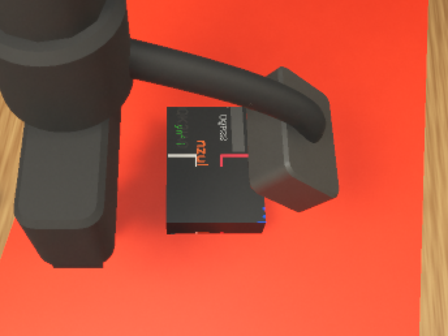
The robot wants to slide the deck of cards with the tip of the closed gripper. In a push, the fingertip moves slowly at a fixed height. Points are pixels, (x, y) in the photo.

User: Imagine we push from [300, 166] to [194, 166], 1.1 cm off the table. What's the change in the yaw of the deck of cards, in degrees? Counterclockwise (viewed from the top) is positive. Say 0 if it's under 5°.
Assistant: 0

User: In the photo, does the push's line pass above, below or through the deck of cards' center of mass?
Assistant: Through it
